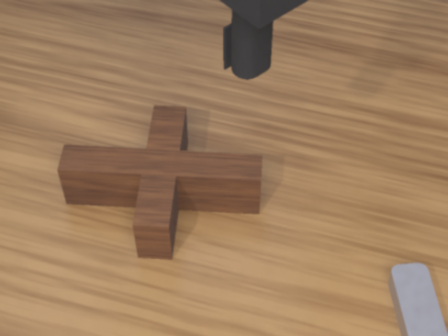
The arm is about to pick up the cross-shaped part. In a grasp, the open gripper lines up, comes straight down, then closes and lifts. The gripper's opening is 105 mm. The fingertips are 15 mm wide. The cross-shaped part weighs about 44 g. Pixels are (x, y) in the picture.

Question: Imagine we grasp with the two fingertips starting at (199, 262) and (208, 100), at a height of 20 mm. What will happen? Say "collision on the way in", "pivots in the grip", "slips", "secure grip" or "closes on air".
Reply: secure grip
